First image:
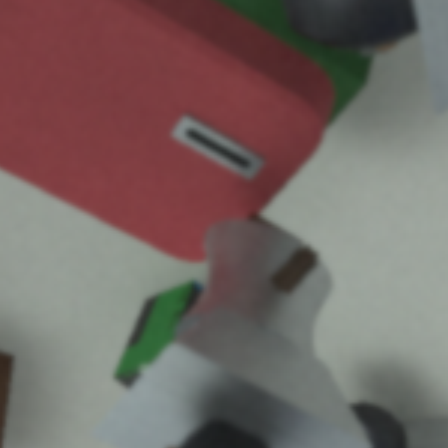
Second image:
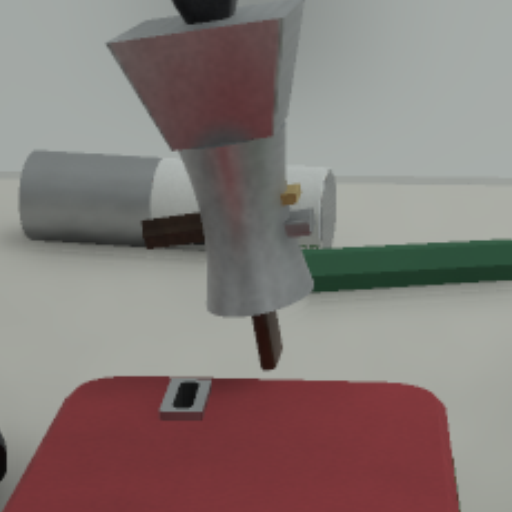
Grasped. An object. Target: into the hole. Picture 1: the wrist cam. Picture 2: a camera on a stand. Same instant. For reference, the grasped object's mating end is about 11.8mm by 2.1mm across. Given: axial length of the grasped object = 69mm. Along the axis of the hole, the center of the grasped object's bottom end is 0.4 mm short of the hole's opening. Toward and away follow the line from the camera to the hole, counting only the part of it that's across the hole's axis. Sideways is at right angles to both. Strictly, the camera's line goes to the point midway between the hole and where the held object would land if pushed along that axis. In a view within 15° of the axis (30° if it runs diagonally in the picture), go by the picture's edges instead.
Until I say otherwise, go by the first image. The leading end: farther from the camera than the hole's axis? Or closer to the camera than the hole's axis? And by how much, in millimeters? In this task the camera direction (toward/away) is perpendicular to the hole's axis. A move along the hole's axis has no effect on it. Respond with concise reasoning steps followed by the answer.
The first image: leading end at (276, 230), hole at (218, 148)
The second image: leading end at (272, 359), hole at (186, 394)
Let g be the gap along the axis, d the offset away from the first image's camera, and s the offset to the right in the first image
s ≈ 13.9 mm
In the first image it looks 9.5 mm out along the axis: 0.71 g + 0.7 d - 0.04 s = 9.5
In the second image it looks 11.7 mm across the axis (right is positive): 0.99 d - 0.16 s = 11.7
Solving: g = 0.3 mm, d = 14.1 mm
=> farther, 14.1 mm
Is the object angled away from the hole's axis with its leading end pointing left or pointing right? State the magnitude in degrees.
left, 3°
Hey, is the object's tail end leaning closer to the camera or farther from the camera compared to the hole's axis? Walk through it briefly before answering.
If it were straight, the object would be seen about 49° from end-on
It's seen about 39° from end-on
Its tail end leans 49 - 39 = 10° closer to the camera, so its leading end points farther from the camera
=> closer
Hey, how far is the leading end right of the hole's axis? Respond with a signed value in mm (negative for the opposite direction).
13.9
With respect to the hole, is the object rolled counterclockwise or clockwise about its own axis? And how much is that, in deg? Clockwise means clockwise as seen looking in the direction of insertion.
clockwise, 3°
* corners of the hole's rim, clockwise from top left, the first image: (189, 125), (253, 162), (246, 170), (182, 134)
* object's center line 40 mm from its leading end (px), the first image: (240, 402)
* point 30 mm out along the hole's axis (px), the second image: (186, 163)
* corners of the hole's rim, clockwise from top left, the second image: (180, 381), (200, 382), (191, 408), (171, 408)
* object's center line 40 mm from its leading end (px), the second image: (220, 70)
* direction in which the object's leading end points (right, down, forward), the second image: [0.14, 0.96, 0.26]
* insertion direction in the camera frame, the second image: [-0.04, 0.97, 0.25]
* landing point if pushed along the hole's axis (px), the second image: (272, 361)
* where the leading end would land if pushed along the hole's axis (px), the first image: (277, 228)
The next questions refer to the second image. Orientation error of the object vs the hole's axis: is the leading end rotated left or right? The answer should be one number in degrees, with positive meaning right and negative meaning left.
11
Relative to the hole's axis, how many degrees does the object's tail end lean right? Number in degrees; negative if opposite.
-11
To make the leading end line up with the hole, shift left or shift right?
left
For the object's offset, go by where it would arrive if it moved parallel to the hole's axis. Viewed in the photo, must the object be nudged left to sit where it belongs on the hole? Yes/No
Yes
